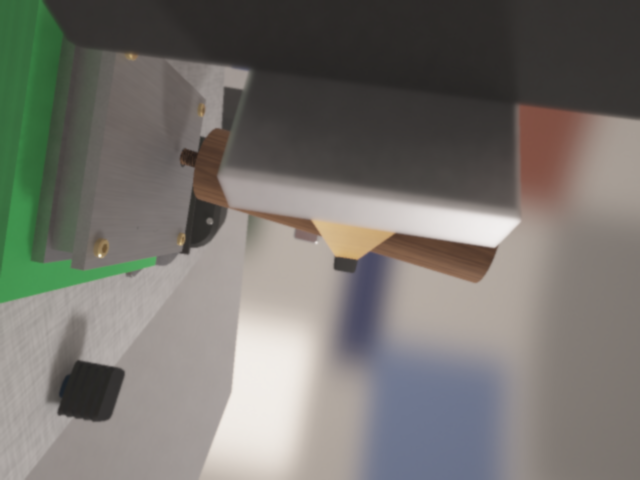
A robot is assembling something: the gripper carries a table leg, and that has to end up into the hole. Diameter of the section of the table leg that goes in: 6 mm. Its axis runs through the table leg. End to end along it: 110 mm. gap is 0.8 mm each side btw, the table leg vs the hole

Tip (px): (183, 156)
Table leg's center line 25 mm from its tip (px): (249, 176)
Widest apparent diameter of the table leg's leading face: 16 px
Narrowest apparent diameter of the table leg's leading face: 7 px
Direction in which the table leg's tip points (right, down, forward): [-0.95, -0.30, 0.08]
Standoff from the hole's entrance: 2 mm
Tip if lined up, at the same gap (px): (189, 158)
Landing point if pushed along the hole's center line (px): (177, 155)
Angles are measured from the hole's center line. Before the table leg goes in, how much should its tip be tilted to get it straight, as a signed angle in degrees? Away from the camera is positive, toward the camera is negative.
-4°
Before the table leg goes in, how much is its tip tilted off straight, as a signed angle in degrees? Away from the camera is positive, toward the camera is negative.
+4°
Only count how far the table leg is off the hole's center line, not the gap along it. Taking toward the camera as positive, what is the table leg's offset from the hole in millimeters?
7 mm
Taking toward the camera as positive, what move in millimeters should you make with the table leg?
-7 mm
